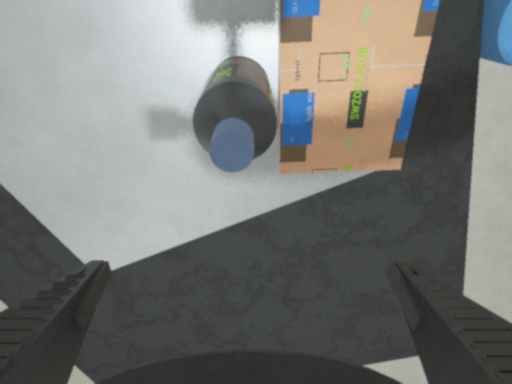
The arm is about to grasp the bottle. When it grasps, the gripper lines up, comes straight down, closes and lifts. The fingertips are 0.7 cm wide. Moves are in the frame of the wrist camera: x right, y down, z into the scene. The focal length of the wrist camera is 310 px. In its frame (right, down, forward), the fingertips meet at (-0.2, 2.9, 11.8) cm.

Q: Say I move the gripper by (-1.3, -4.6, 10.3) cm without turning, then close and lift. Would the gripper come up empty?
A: Yes.

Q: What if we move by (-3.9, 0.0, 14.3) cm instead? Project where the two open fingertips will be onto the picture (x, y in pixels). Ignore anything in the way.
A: (144, 225) and (269, 226)

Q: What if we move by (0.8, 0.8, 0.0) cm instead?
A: (132, 287) and (408, 287)

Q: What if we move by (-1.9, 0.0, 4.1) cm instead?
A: (112, 247) and (317, 247)

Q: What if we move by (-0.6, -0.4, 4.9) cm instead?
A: (142, 236) and (337, 237)

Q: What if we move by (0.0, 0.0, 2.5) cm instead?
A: (136, 253) and (364, 254)

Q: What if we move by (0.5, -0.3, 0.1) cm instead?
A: (124, 259) and (398, 260)

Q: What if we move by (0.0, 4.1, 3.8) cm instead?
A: (146, 330) and (355, 330)
